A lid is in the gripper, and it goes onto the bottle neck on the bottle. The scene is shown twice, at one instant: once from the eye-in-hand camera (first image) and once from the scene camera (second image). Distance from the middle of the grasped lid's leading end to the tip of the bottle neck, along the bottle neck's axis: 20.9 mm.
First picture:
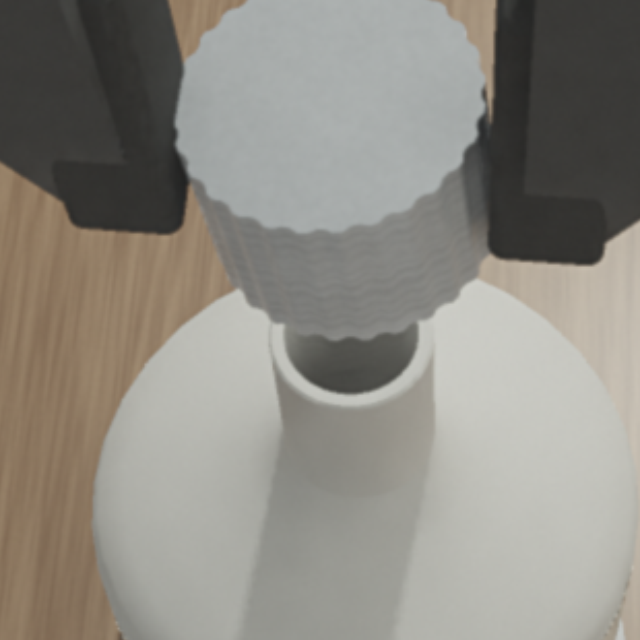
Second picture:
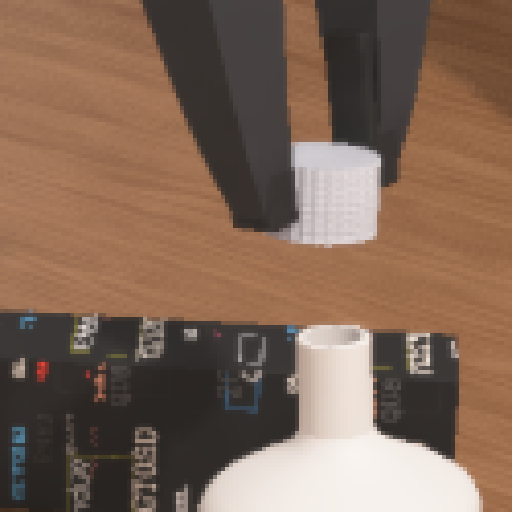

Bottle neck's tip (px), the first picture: (351, 333)
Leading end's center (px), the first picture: (356, 214)
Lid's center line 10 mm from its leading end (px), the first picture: (337, 134)
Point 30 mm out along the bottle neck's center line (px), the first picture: (332, 128)
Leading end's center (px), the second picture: (319, 230)
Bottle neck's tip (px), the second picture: (333, 336)
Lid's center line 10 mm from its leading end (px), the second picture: (321, 177)
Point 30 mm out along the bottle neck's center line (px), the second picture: (327, 181)
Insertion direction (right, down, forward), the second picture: [0.03, 0.90, 0.43]
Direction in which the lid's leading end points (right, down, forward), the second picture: [-0.05, 0.93, 0.36]
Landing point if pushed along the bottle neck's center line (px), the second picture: (323, 337)
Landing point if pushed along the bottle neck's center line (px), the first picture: (366, 347)
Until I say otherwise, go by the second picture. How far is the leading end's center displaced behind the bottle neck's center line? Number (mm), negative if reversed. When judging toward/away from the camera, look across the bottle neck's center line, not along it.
-0.3
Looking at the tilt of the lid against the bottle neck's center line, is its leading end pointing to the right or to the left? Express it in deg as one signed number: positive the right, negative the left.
-4
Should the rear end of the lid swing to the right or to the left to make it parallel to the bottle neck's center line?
Left
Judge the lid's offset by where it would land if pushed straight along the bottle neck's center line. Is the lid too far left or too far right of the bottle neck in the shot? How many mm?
Left, 1.8 mm
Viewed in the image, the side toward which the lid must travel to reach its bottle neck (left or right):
Right
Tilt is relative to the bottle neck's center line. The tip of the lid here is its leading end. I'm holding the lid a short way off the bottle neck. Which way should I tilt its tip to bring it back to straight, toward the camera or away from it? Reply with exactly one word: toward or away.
away
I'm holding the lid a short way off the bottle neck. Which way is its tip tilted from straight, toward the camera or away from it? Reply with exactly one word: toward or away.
toward
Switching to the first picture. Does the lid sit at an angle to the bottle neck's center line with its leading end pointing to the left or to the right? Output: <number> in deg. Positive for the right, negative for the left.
+5
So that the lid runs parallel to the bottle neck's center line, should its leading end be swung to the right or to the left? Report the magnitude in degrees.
5° left
